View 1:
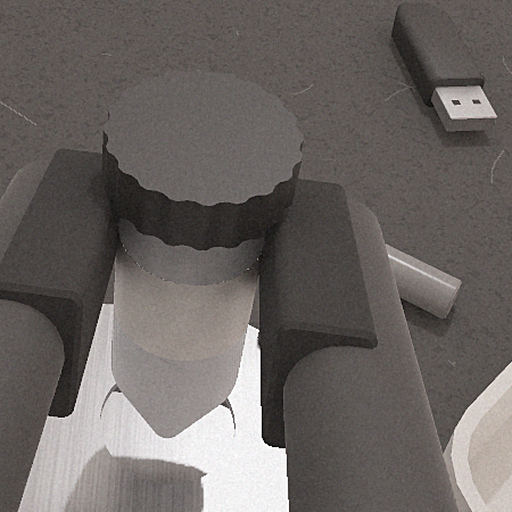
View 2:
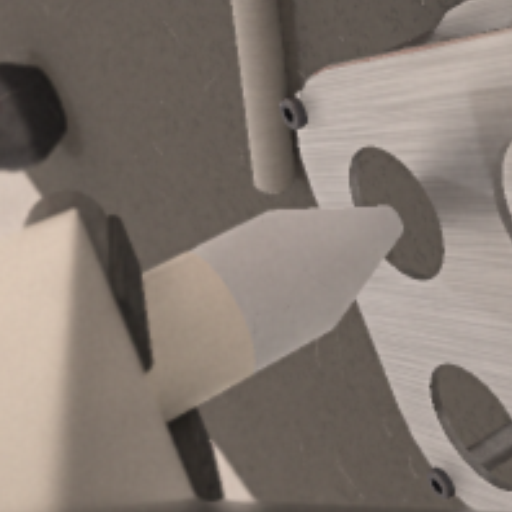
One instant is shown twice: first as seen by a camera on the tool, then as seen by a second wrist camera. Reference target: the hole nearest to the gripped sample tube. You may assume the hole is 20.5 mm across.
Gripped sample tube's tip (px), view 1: [166, 425]
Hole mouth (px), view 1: [167, 420]
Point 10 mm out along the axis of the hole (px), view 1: [172, 382]
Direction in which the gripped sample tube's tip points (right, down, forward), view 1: [-0.07, 0.76, 0.65]
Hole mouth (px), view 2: [394, 214]
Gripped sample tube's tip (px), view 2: [392, 220]
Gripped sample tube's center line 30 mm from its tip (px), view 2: [208, 318]
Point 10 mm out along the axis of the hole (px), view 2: [336, 244]
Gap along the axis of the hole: 1.6 mm
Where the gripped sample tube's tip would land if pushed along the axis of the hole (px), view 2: [401, 215]
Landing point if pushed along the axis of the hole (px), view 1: [166, 431]
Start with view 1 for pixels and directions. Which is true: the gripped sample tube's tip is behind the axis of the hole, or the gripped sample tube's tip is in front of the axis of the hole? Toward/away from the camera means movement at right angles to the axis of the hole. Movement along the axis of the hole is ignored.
In front
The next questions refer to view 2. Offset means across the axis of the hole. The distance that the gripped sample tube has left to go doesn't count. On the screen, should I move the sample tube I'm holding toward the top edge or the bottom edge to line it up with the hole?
top
